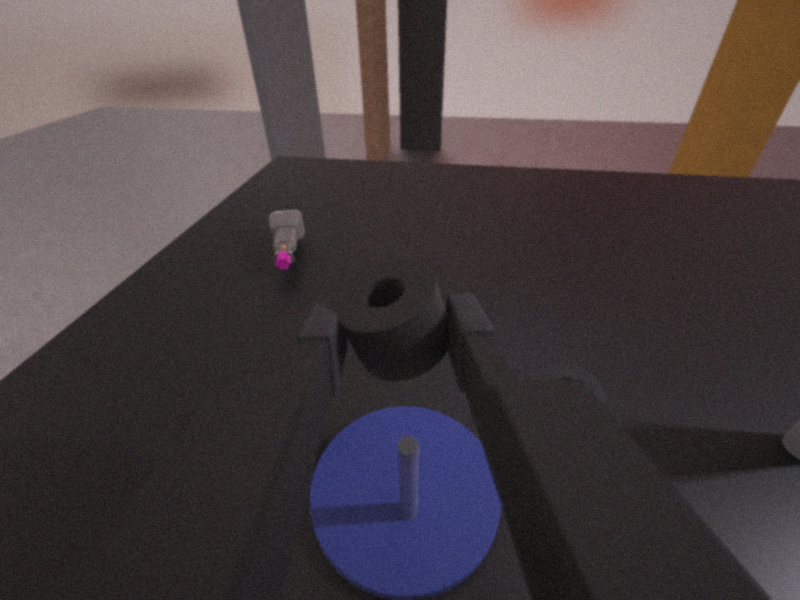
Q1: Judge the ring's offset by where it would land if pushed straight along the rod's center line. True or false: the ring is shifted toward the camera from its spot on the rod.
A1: False
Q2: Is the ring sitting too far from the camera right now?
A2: Yes
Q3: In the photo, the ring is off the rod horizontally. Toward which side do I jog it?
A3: The right side
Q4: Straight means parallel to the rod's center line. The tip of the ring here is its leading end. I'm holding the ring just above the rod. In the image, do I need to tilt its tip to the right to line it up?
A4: No
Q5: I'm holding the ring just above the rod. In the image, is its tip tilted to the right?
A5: Yes
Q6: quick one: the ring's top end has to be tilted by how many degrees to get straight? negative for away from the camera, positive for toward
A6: -3°
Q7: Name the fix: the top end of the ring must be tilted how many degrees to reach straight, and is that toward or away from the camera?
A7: 3 degrees away from the camera
